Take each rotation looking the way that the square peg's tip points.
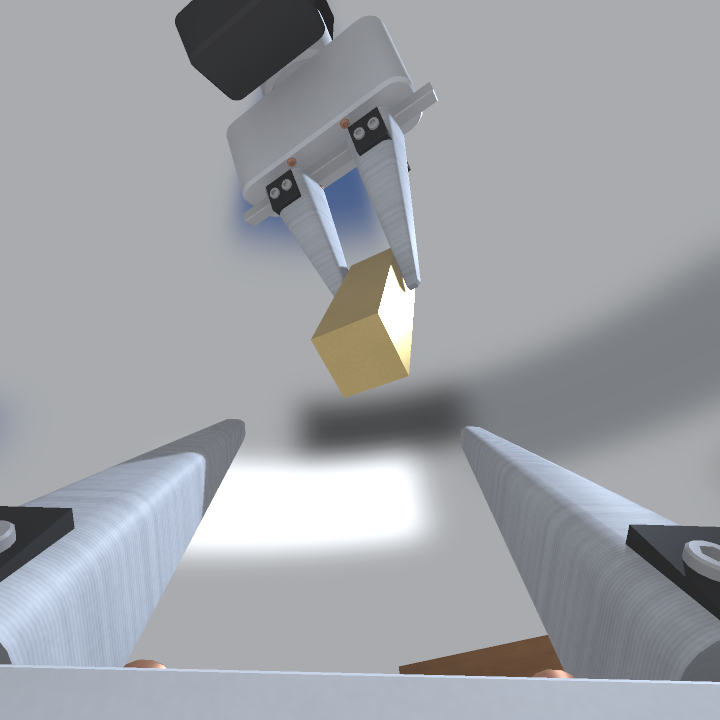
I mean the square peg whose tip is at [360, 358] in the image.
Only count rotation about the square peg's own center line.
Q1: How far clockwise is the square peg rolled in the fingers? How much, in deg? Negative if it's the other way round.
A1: -5
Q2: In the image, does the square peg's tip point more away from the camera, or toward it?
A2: Toward
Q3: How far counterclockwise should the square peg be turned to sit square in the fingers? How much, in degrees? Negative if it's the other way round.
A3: -5
